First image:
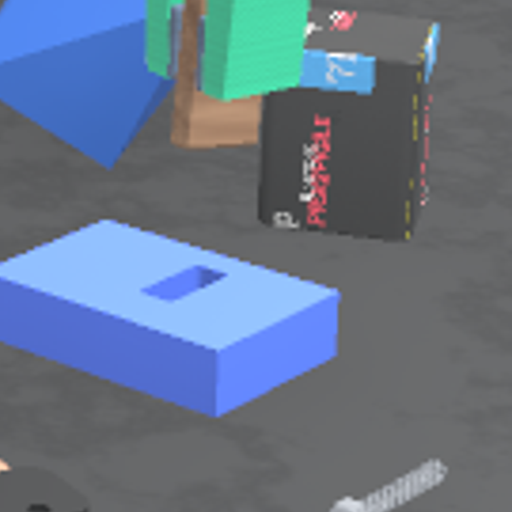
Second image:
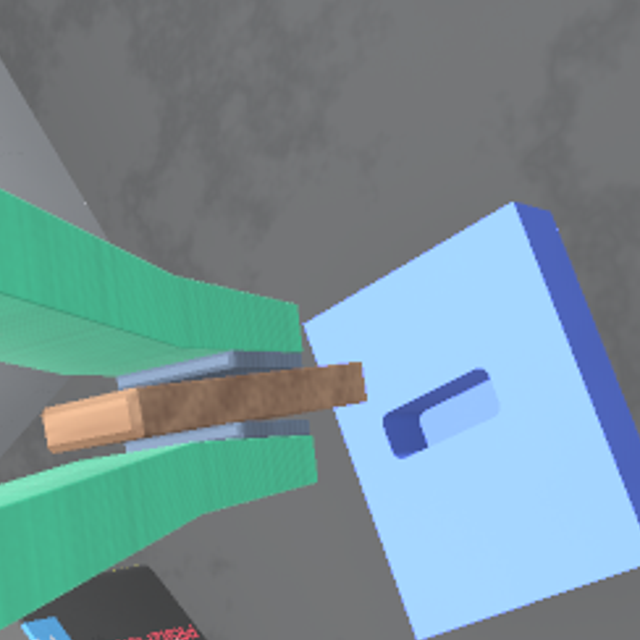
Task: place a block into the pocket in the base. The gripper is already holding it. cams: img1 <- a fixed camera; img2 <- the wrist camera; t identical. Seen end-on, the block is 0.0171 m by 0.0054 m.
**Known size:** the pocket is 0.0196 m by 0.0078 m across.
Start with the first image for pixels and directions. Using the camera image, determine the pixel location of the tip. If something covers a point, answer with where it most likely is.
(213, 146)

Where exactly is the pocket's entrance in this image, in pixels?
(184, 283)

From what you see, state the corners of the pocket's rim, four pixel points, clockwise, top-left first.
(137, 291), (197, 264), (230, 275), (171, 302)

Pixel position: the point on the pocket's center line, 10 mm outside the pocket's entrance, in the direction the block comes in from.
(186, 234)

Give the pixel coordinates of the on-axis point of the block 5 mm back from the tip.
(216, 120)

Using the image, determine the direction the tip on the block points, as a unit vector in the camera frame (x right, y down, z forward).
[-0.06, 0.99, 0.15]

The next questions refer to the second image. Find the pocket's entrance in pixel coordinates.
(439, 414)

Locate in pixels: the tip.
(319, 390)

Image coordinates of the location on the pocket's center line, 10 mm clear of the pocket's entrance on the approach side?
(406, 416)

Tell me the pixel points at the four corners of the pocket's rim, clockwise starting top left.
(379, 416), (484, 364), (503, 413), (396, 462)

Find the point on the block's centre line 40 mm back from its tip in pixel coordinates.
(91, 422)

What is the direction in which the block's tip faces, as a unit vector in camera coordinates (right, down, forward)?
[0.71, -0.18, 0.68]

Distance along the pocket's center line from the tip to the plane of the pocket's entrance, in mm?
29.0 mm

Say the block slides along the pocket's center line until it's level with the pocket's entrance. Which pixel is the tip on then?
(423, 389)

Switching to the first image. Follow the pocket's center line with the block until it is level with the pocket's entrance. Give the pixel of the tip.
(206, 288)

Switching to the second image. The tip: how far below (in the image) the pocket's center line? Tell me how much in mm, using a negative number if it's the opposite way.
-3.9

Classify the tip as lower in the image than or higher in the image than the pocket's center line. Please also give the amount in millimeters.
higher, 3.9 mm

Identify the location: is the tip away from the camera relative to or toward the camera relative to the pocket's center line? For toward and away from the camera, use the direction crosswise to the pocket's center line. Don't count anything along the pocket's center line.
away

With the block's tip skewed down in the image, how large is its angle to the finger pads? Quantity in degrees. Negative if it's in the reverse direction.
-4

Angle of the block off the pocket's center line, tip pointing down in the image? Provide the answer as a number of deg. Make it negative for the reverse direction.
-5

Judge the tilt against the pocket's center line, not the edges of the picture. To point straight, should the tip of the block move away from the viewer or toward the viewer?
away

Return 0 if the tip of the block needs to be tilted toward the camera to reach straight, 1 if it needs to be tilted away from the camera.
1

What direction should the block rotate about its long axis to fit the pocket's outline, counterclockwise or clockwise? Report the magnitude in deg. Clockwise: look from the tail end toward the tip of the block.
counterclockwise, 15°

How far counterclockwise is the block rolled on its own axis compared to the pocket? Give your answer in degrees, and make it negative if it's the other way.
-15
